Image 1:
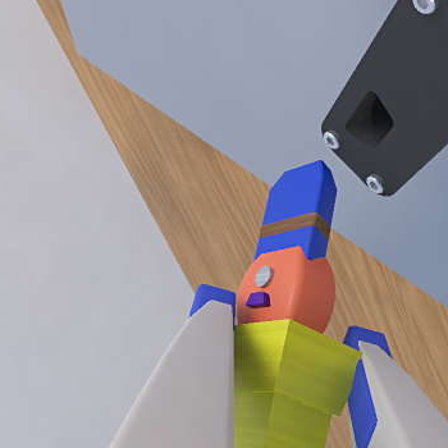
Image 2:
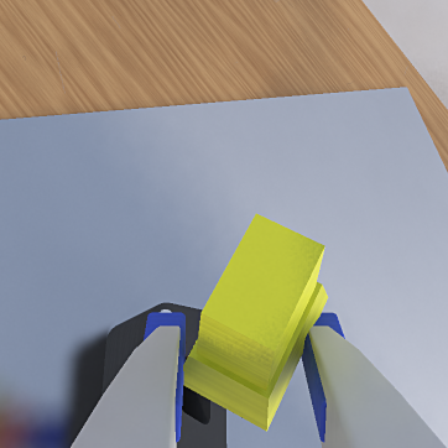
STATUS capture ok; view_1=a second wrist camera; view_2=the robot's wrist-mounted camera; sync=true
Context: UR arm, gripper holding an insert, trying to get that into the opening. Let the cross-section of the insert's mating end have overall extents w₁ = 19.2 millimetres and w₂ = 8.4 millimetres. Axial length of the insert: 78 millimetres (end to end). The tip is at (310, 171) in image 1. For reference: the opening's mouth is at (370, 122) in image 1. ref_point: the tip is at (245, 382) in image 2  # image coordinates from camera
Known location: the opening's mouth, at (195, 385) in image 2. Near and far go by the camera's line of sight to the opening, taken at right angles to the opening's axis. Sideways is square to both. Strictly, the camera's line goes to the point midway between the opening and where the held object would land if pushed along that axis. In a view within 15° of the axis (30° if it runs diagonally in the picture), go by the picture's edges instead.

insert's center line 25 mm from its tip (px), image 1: (291, 268)
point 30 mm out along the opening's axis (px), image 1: (292, 187)
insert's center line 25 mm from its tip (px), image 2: (250, 358)
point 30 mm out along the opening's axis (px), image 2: (256, 365)
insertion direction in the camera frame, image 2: [-0.56, 0.43, 0.71]
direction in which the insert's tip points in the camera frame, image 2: [0.00, 0.54, 0.84]
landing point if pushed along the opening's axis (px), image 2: (195, 398)
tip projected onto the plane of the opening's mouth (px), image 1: (375, 116)
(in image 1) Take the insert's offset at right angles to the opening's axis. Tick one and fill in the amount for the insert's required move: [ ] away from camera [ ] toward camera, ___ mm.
Away from camera, 3.6 mm
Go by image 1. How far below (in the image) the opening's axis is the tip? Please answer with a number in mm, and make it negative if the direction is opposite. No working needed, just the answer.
-0.3
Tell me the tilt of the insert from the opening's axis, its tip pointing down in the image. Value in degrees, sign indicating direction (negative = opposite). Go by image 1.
-34.0
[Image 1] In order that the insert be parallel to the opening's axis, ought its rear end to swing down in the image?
no
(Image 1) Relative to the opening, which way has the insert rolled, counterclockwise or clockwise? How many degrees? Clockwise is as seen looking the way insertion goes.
28.1° clockwise
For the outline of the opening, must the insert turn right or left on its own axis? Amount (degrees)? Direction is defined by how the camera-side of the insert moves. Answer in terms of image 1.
28.1° left
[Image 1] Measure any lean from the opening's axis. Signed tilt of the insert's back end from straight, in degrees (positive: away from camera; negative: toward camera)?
-4.0°
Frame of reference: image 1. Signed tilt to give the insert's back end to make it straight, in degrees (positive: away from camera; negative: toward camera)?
+4.0°
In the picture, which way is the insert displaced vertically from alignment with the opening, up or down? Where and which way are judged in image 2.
Down
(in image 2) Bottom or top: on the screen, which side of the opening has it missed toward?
bottom
